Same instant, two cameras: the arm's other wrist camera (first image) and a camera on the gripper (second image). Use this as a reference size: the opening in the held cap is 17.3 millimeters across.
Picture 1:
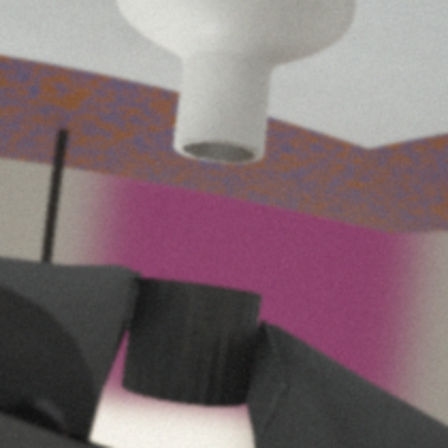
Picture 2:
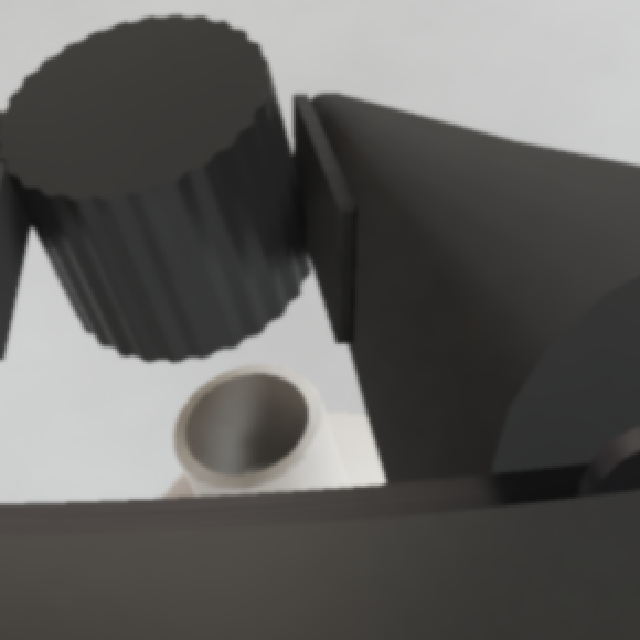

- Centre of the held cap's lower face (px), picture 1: (198, 286)
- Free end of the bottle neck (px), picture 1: (218, 152)
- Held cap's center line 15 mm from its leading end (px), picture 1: (186, 375)
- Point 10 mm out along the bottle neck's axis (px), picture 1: (212, 209)
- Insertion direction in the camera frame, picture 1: [0.11, -0.99, -0.05]
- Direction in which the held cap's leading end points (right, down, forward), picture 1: [0.13, -0.99, -0.02]
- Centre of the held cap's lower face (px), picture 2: (190, 263)
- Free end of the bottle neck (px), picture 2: (246, 422)
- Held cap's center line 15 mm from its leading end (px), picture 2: (141, 131)
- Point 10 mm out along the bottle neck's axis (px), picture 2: (220, 359)
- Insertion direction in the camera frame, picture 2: [0.29, 0.75, 0.60]
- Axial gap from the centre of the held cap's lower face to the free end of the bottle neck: 23.0 mm
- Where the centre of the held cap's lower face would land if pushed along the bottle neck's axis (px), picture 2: (255, 424)
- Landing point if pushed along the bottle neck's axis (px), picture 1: (213, 151)

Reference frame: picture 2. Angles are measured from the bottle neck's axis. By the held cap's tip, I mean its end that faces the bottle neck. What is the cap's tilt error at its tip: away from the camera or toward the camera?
The tip is off by 2° away from the camera.

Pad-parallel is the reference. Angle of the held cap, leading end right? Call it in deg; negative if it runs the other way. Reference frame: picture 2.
13

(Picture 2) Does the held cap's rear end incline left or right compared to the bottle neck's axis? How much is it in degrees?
Right, 1°

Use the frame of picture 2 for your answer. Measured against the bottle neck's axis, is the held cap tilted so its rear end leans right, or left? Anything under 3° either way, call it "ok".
ok

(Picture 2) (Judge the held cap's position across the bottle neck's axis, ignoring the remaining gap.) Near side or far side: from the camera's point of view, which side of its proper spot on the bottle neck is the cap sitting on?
Near side

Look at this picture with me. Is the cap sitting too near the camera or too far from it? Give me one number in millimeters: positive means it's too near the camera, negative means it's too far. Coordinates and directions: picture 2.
+0.7 mm

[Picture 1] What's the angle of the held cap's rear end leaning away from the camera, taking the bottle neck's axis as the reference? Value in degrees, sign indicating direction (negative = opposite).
-2

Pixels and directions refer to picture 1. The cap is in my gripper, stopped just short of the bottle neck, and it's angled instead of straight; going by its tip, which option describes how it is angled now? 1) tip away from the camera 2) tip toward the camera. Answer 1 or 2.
1
